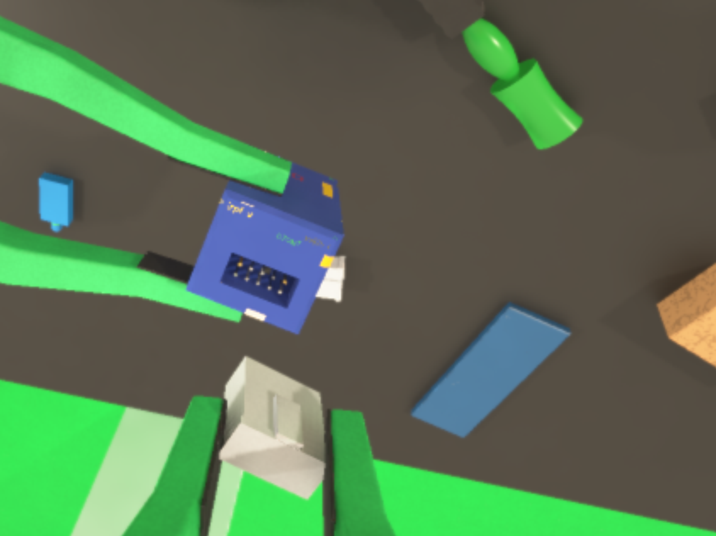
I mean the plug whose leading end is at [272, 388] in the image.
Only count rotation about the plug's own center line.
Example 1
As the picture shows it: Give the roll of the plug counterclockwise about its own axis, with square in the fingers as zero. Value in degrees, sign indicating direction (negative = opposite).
-27
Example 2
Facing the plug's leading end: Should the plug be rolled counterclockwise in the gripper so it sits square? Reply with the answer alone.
no
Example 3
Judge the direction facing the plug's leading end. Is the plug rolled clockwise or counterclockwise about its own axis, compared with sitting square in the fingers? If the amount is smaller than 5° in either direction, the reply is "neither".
counterclockwise
